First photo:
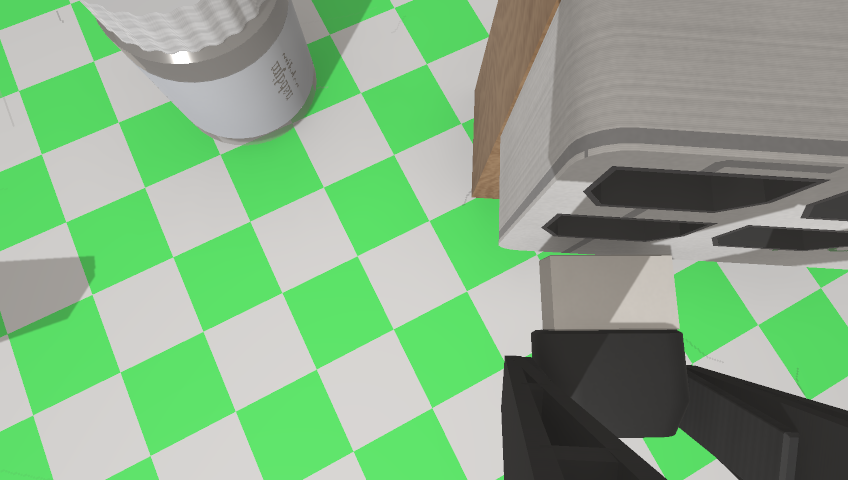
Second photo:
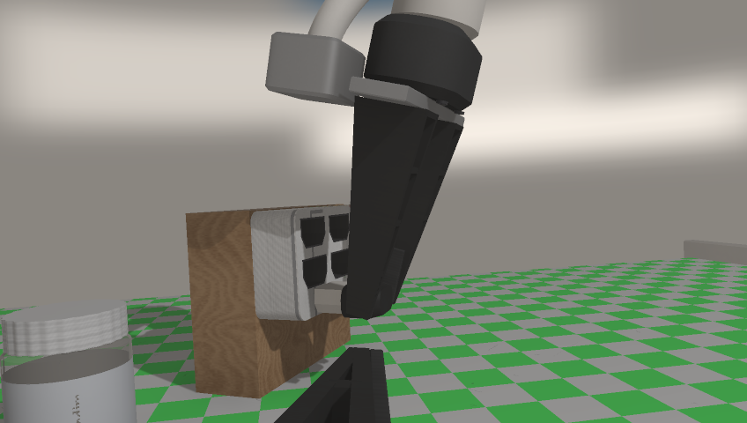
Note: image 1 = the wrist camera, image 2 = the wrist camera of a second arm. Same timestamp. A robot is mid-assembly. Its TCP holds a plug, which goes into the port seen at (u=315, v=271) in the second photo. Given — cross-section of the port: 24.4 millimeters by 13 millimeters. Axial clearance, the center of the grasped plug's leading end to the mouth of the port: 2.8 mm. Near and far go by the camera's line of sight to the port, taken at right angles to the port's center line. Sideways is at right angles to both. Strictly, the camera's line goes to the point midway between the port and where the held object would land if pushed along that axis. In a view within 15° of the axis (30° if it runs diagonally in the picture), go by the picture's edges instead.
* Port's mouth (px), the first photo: (617, 229)
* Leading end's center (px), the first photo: (597, 259)
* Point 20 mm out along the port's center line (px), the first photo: (622, 345)
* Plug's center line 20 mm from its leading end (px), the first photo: (605, 360)
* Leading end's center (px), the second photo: (323, 296)
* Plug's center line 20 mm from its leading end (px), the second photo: (361, 298)
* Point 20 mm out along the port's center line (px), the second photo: (352, 271)
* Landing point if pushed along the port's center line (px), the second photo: (318, 296)
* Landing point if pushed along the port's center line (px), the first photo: (597, 245)
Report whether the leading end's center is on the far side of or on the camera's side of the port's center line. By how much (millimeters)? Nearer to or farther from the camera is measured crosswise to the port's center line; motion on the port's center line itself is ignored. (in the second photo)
4.0 mm to the far side
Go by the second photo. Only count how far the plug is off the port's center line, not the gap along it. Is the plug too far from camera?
Yes
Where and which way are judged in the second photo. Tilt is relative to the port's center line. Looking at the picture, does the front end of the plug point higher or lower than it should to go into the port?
higher
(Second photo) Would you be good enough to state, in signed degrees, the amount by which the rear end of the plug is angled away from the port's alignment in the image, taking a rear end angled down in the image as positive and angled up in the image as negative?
+2°
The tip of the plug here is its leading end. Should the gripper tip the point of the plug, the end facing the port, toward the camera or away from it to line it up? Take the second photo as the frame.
Away from it
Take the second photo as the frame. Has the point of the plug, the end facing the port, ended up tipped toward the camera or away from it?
Toward the camera
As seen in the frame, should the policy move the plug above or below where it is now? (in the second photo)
Above
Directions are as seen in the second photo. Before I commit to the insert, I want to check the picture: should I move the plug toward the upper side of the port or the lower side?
Move it toward the upper side in the picture.
